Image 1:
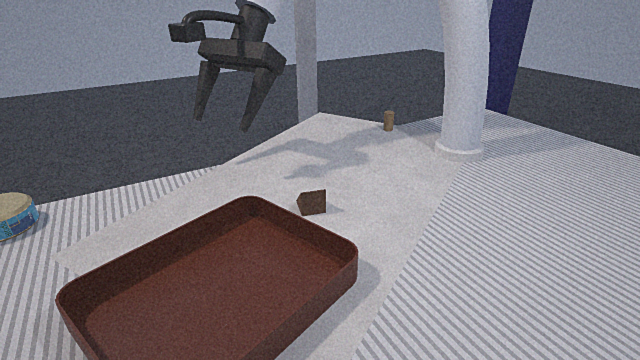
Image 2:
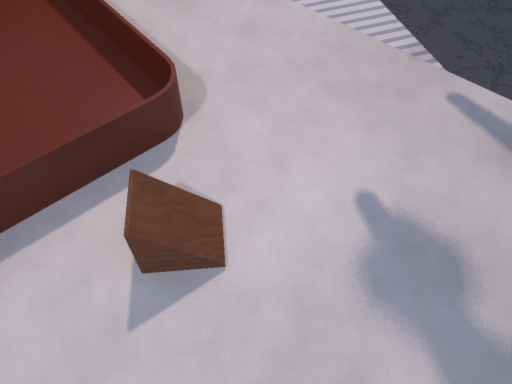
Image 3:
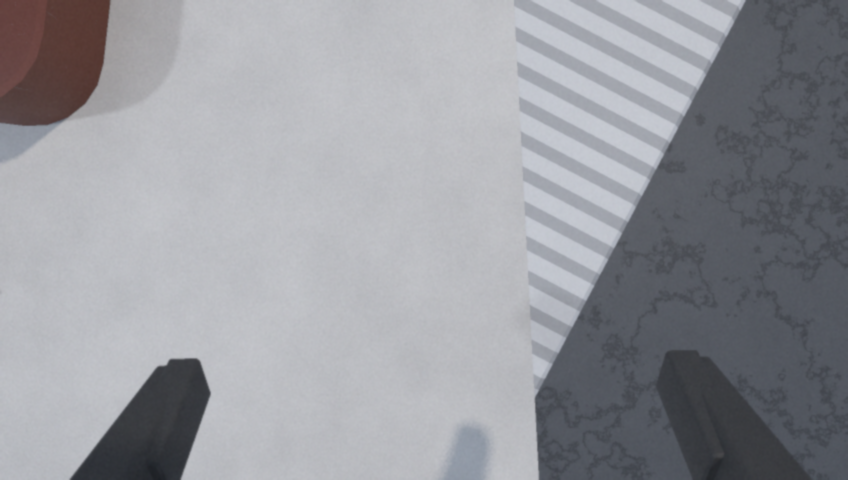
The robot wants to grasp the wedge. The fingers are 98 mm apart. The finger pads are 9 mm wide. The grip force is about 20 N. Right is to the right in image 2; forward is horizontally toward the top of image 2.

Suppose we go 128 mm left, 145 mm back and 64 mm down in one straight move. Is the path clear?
Yes
